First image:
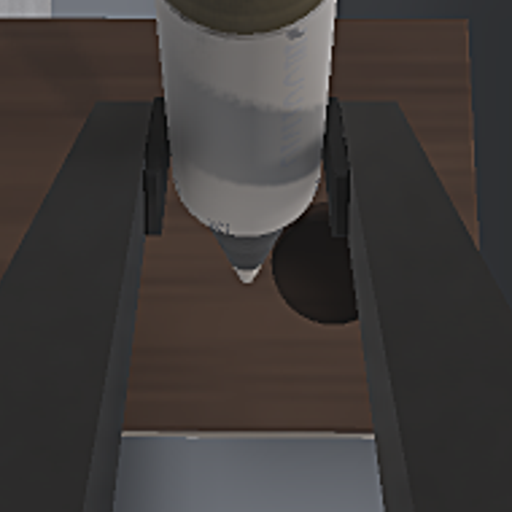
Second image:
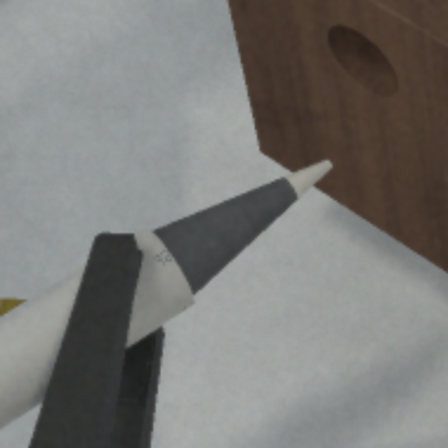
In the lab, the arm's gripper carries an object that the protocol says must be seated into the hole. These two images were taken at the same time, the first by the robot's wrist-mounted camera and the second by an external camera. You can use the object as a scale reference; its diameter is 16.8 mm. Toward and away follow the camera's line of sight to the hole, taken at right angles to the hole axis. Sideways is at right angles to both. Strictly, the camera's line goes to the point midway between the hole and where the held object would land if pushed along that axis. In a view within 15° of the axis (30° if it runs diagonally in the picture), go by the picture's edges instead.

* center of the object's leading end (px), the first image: (246, 276)
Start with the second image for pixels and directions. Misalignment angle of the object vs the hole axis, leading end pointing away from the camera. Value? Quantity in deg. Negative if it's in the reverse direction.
-8
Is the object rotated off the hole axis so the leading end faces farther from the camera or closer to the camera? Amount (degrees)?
closer, 8°
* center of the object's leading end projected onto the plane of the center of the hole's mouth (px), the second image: (383, 109)
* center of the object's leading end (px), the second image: (329, 163)
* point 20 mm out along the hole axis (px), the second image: (292, 130)
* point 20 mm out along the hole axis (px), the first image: (341, 246)
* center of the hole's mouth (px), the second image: (363, 61)
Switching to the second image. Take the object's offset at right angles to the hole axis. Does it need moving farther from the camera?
No.
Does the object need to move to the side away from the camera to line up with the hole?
No
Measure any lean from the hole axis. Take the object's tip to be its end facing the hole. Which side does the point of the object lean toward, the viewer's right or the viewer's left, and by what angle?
The viewer's right, 12°
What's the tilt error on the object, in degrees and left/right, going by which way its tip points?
12° right
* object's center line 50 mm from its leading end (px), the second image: (103, 307)
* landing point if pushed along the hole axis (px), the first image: (245, 287)
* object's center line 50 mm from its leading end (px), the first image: (245, 111)
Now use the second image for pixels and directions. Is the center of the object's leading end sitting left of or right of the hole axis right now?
right
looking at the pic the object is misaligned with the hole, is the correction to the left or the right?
to the left
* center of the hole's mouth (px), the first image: (331, 262)
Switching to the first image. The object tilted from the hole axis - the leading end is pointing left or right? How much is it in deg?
0°
